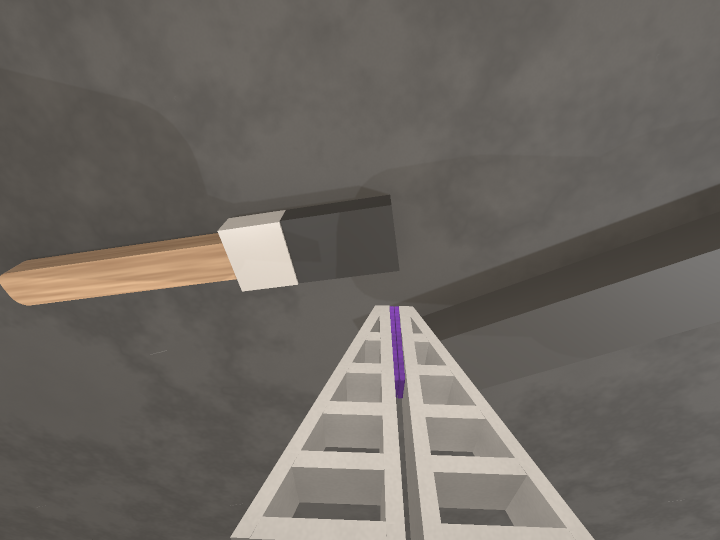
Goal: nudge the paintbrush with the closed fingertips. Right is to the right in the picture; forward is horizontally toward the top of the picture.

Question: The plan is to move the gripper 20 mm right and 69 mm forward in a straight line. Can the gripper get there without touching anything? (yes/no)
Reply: yes
